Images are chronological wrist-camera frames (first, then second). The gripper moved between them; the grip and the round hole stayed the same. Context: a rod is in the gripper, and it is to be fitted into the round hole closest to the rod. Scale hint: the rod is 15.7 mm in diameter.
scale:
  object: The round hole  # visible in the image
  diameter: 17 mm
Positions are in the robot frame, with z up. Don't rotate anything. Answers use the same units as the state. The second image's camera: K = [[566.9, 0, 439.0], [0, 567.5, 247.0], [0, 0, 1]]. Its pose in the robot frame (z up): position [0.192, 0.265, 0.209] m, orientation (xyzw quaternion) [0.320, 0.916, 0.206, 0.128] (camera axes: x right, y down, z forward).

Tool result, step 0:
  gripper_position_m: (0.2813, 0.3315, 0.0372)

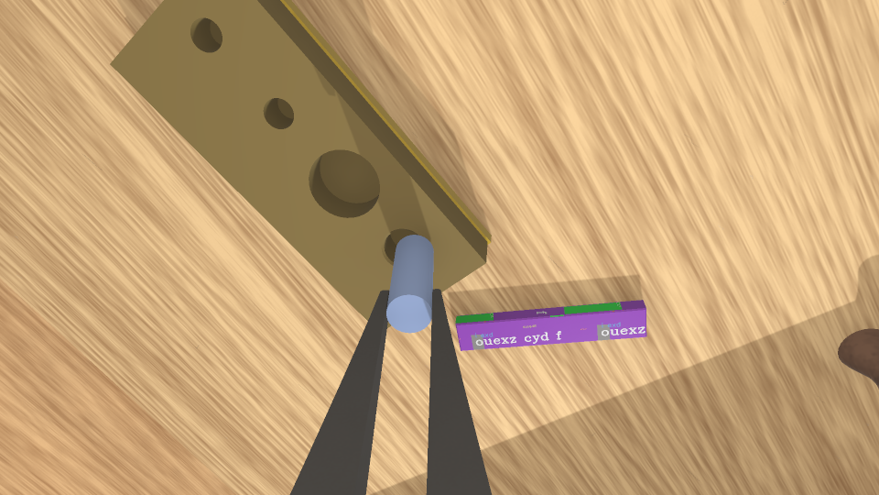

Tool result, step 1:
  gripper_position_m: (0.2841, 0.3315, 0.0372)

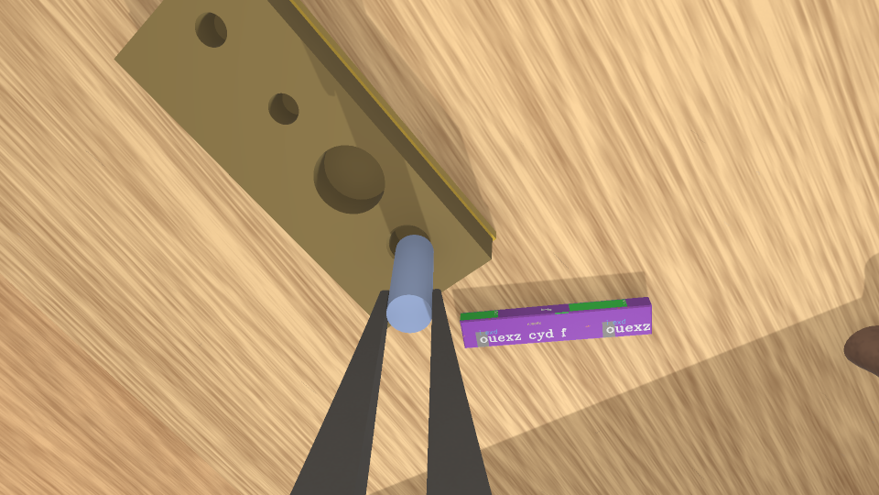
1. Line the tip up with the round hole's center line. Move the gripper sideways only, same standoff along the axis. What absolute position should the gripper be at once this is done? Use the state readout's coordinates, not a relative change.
(0.2856, 0.3287, 0.0372)
